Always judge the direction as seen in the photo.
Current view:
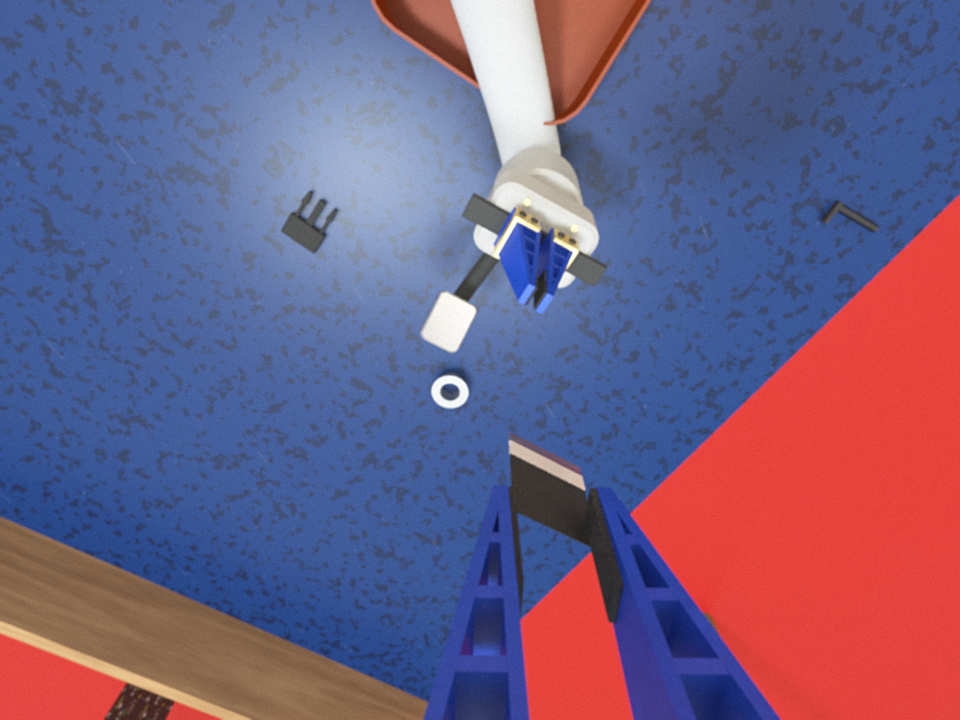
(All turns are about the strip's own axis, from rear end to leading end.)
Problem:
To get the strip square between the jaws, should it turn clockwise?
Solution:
no

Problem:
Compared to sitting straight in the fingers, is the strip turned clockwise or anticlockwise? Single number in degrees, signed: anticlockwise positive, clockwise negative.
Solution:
-29
